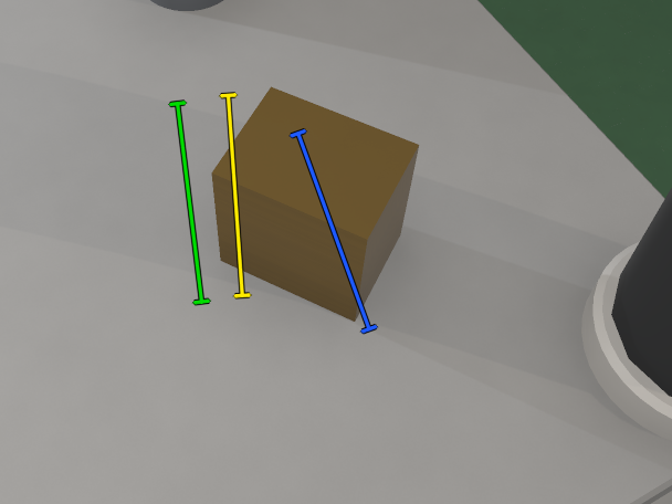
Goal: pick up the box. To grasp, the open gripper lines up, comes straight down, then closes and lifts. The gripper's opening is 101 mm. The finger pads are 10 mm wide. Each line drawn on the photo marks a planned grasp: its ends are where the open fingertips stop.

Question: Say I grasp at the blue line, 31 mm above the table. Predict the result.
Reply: It's held firmly, and lifts cleanly.
